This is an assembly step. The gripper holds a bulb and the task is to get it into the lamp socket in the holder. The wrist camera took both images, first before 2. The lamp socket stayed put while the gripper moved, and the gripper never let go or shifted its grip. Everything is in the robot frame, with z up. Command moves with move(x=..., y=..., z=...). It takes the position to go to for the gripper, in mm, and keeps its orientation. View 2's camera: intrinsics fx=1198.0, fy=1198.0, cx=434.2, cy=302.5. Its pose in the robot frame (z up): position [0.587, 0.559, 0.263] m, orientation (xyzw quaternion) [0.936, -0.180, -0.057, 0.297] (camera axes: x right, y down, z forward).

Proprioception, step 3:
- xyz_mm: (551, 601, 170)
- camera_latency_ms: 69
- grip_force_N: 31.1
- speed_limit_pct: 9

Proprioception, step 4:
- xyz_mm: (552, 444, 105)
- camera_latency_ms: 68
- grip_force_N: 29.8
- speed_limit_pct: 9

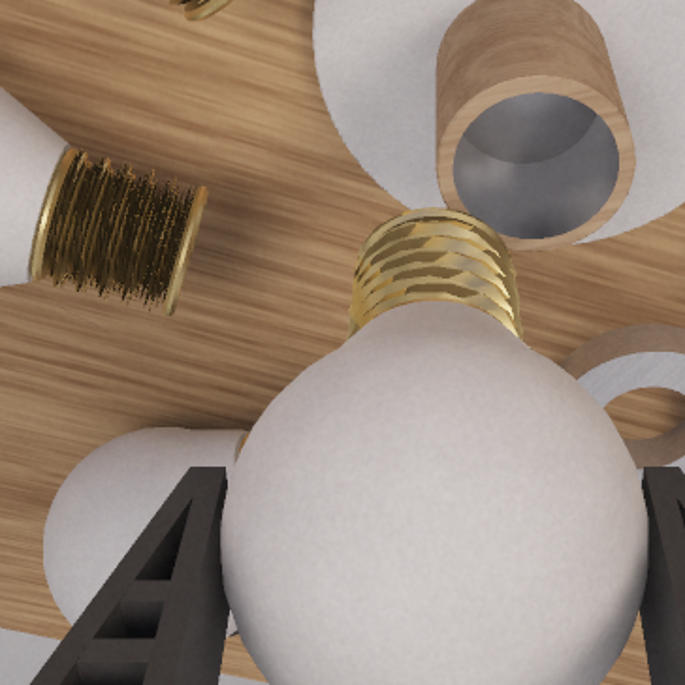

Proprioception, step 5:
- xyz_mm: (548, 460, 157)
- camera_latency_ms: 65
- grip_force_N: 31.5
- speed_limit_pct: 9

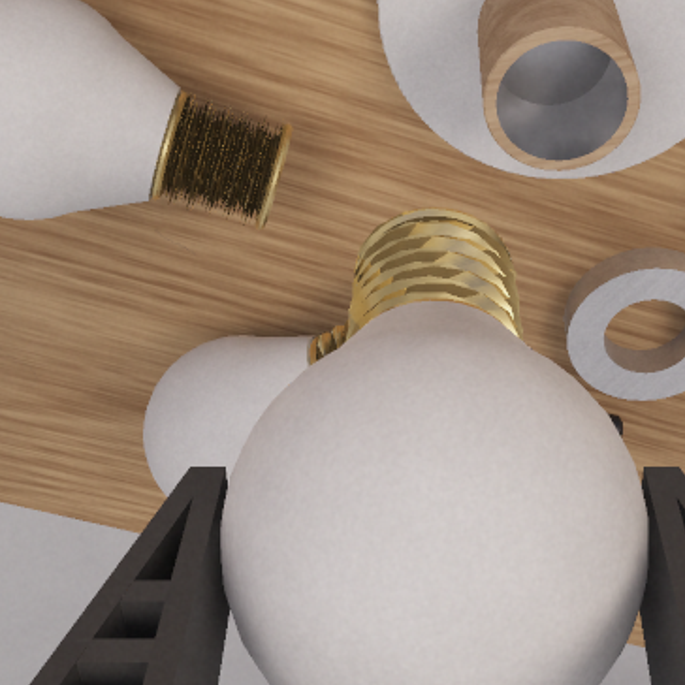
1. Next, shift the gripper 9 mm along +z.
move(x=548, y=460, z=166)
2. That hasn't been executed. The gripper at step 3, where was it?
(551, 601, 170)
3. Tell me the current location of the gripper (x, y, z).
(548, 460, 157)
